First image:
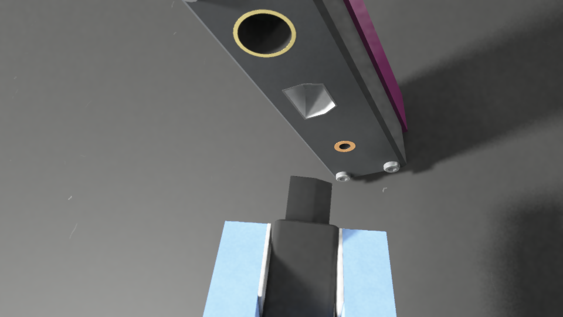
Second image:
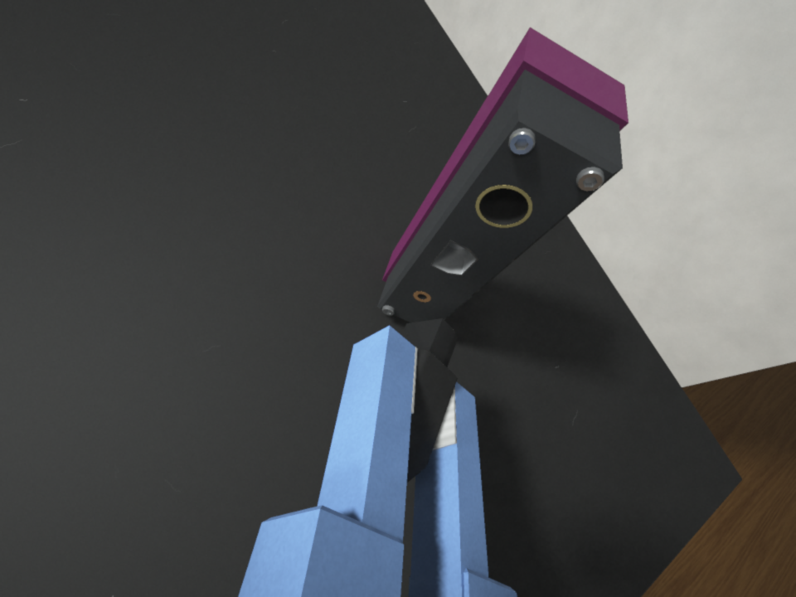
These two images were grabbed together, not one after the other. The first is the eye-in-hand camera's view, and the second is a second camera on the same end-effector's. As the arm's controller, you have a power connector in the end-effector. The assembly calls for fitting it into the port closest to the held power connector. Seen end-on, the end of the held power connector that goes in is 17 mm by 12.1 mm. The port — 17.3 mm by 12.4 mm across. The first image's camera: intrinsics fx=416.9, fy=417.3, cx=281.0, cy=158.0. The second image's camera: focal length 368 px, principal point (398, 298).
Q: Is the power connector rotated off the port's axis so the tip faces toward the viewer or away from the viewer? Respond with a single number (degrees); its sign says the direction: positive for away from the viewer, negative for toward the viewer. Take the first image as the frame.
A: -4

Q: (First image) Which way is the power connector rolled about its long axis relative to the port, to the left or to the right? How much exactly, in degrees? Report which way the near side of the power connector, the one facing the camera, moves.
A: Right, 26°

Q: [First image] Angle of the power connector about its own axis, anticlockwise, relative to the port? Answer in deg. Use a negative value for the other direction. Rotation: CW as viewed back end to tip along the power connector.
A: -26

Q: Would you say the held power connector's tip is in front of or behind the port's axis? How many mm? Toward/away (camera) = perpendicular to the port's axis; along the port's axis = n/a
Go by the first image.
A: Behind, 0.7 mm

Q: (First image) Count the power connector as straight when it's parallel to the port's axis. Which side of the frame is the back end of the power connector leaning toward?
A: Left

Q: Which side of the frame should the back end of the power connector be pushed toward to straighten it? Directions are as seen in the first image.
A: Right

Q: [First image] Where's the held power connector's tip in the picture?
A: (310, 188)

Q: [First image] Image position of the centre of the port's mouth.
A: (311, 100)

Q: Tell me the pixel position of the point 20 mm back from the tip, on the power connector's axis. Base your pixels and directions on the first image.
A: (304, 253)

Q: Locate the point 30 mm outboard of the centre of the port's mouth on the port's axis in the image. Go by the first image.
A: (313, 179)

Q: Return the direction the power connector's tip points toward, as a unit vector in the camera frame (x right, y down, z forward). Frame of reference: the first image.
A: [0.12, -0.90, 0.42]

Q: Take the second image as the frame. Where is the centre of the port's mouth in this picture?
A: (454, 260)

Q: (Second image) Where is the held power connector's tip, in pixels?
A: (434, 330)

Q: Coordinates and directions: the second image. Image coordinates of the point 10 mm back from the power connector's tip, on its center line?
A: (424, 355)

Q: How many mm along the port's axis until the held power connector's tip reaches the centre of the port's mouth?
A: 32.7 mm

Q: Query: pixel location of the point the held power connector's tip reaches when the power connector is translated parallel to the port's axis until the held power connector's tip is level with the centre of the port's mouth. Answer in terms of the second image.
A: (452, 259)

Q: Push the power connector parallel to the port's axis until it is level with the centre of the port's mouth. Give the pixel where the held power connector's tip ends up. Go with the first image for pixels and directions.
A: (309, 101)
